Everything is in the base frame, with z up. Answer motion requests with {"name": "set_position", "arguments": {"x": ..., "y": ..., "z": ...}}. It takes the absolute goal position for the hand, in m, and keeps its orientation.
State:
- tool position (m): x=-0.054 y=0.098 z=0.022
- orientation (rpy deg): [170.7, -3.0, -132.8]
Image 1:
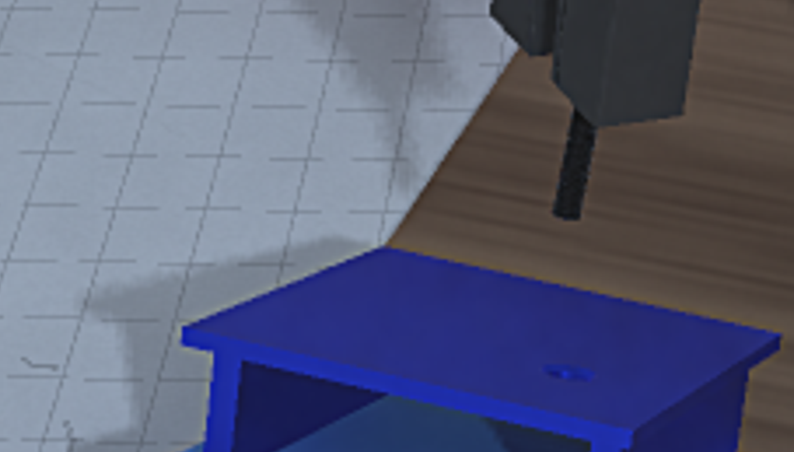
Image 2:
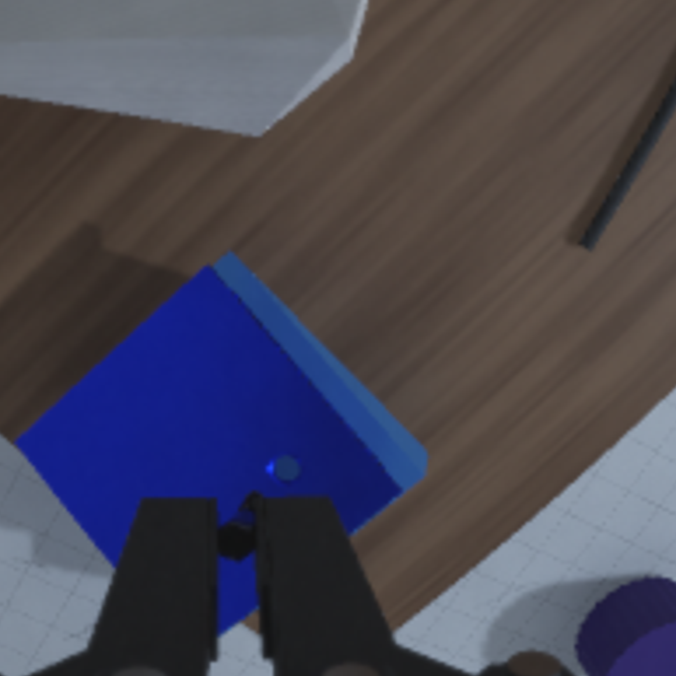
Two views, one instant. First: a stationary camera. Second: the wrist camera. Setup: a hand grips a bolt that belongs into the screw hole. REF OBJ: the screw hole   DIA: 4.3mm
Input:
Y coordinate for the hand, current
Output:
0.098 m

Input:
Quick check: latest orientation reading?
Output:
[170.7, -3.0, -132.8]
